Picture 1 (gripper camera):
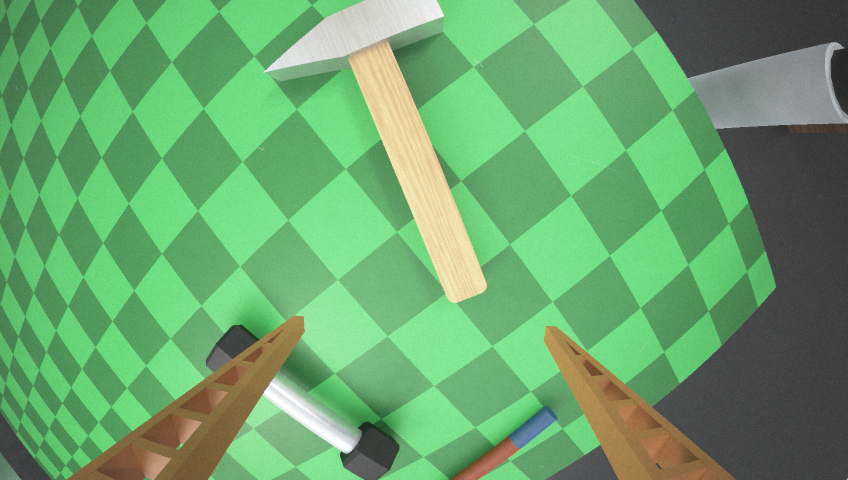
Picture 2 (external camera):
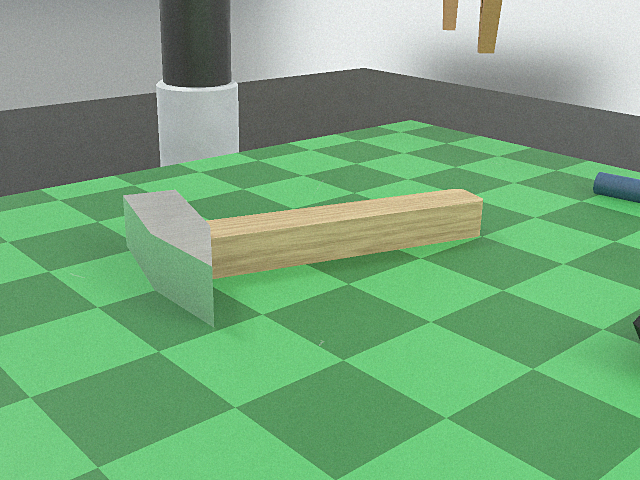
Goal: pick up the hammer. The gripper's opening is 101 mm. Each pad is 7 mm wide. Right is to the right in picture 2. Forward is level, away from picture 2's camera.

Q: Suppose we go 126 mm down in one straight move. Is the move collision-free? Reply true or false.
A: false
